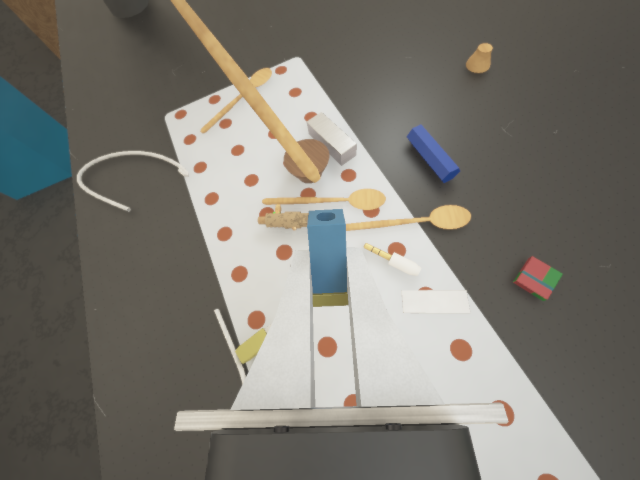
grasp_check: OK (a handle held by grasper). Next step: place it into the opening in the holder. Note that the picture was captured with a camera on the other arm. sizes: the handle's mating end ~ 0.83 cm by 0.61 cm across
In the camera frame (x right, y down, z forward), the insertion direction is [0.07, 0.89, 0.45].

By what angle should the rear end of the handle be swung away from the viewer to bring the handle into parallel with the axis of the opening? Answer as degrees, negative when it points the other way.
0
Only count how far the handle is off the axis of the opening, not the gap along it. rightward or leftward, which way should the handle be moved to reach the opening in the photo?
rightward
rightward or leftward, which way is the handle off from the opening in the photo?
leftward
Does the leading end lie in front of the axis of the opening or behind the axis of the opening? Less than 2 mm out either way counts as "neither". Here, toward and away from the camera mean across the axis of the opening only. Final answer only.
behind
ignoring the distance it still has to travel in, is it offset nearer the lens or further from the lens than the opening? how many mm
further from the lens, 10.1 mm
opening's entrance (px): (325, 216)
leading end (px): (317, 180)
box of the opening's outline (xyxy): [316, 212, 335, 221]
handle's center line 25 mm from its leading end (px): (282, 135)
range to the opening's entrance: 13.0 cm
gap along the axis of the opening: 14.4 mm
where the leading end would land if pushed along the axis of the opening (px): (319, 209)
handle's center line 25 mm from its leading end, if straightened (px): (313, 122)
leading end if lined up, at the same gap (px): (324, 185)
